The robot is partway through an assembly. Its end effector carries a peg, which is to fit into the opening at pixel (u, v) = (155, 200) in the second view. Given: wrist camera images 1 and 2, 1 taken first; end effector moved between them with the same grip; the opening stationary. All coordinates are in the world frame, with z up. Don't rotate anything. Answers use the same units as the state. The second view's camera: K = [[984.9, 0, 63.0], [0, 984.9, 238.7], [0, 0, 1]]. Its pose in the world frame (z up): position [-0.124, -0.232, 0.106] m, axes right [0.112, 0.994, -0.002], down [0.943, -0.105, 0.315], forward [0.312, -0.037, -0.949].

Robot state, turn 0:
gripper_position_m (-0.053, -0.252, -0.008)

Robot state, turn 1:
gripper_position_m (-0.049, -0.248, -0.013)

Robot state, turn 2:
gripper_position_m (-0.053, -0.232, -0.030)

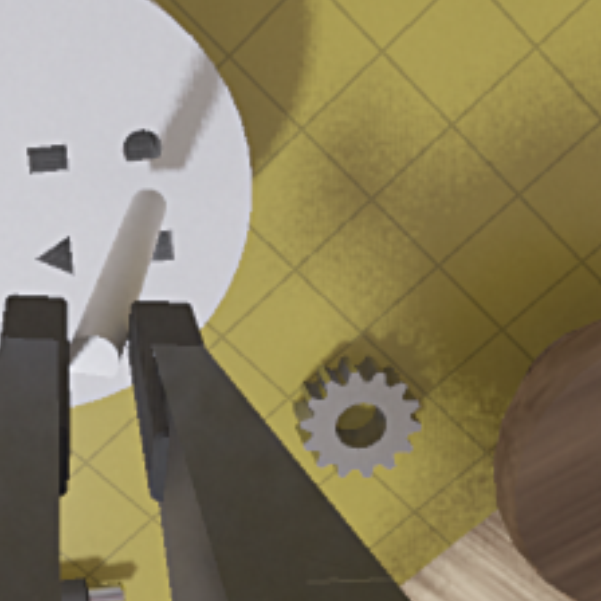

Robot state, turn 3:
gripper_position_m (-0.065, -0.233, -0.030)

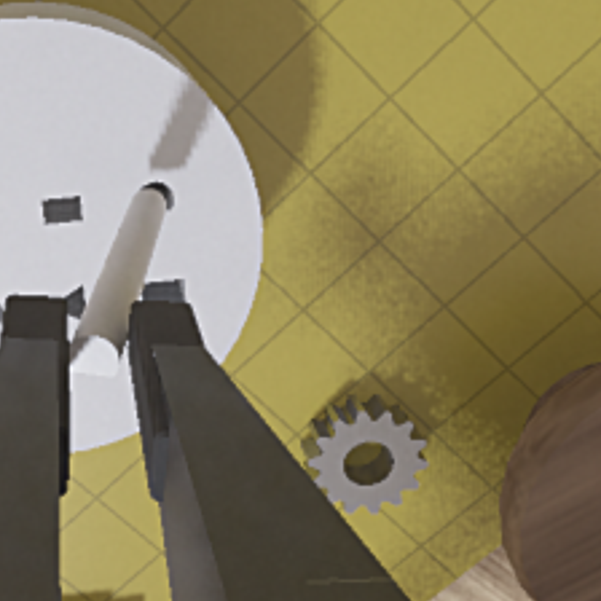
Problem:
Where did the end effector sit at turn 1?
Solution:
(-0.049, -0.248, -0.013)

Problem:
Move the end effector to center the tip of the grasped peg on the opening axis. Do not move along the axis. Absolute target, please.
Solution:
(-0.063, -0.231, -0.030)
